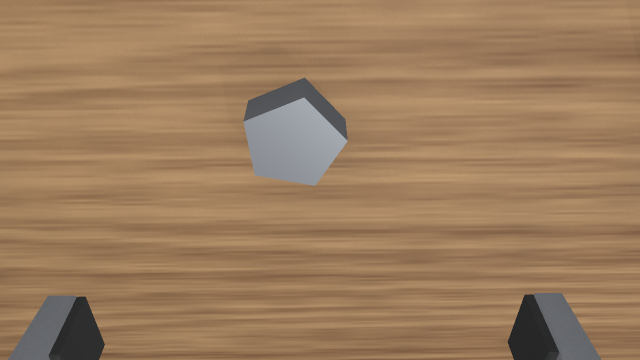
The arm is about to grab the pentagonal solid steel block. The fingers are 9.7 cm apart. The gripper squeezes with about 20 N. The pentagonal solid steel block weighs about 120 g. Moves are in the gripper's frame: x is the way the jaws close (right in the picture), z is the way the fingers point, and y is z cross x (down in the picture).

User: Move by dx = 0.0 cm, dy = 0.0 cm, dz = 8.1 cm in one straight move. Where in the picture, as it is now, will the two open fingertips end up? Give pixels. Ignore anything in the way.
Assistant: [174, 136] and [443, 136]

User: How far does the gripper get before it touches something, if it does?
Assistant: All the way

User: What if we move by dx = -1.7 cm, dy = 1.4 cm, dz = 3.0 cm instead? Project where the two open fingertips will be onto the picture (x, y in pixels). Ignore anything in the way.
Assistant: [87, 269] and [415, 267]
